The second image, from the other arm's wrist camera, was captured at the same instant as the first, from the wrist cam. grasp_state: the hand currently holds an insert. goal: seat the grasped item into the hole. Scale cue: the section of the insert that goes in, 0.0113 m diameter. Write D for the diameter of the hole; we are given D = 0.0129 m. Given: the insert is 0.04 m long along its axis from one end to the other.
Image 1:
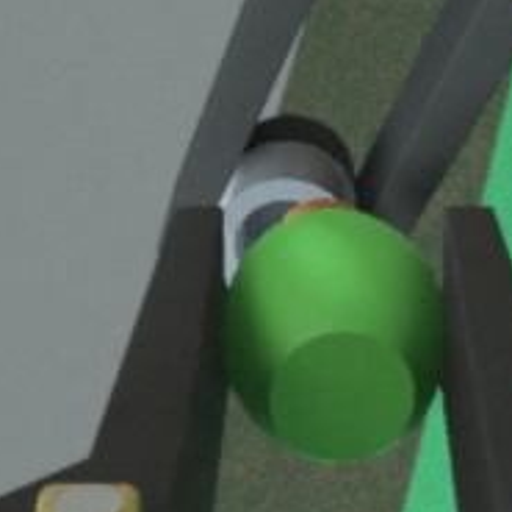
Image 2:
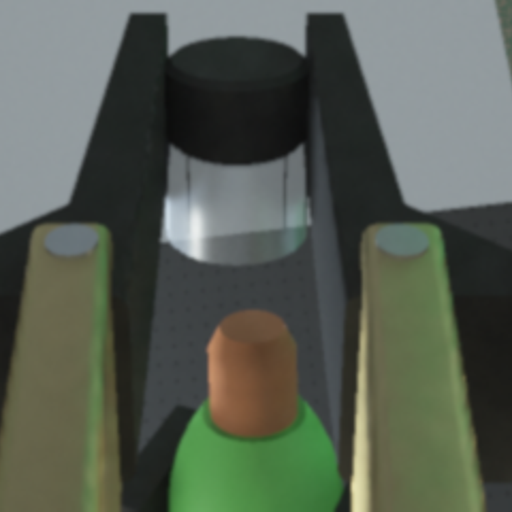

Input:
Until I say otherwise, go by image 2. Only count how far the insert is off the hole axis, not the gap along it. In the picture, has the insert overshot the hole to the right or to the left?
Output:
It has overshot to the right.
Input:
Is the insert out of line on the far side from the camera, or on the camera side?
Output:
On the camera side, 7.7 mm.
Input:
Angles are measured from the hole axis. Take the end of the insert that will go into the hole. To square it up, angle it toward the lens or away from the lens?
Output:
Toward the lens
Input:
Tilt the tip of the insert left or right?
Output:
Right
